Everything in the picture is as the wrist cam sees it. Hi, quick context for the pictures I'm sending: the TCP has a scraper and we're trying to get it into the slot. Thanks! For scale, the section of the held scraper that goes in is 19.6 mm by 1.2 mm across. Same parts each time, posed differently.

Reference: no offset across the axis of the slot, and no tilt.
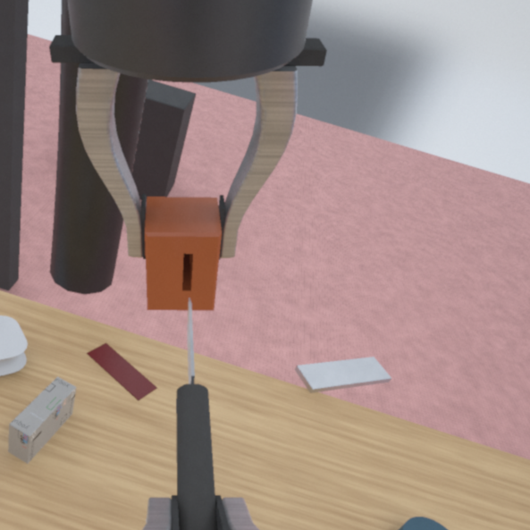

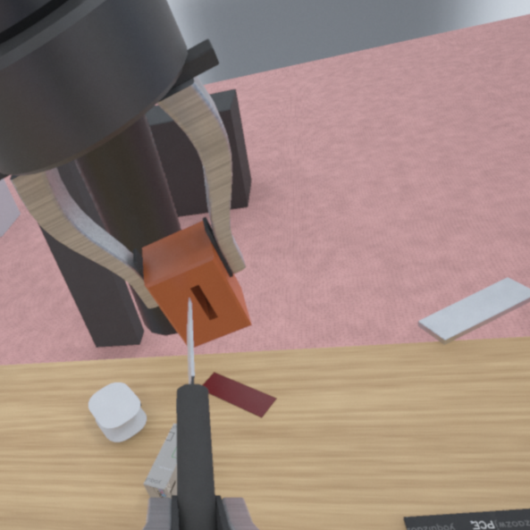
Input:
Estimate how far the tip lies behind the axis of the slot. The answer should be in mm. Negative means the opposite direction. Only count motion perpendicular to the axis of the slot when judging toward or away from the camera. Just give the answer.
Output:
-8.4
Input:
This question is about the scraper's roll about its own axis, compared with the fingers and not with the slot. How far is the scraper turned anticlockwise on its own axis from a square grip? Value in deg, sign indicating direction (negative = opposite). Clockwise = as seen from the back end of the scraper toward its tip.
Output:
0
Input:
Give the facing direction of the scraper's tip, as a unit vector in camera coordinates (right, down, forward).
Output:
[0.00, -0.70, 0.72]

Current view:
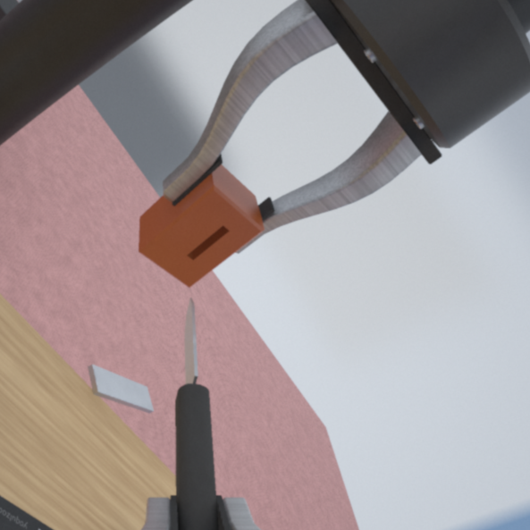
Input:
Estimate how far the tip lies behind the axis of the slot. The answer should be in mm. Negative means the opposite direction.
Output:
+11.6
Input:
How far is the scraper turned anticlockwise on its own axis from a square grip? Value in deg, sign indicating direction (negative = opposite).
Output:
-7
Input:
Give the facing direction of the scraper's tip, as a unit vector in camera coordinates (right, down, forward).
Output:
[0.00, -0.70, 0.72]

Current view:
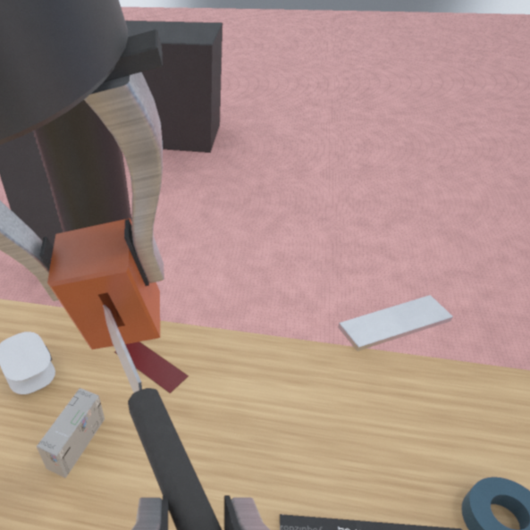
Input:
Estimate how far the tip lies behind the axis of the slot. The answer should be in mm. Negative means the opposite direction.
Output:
+0.9
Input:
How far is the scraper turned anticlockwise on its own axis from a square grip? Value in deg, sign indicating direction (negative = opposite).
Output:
+3
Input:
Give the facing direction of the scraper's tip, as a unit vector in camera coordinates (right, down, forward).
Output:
[-0.38, -0.66, 0.65]
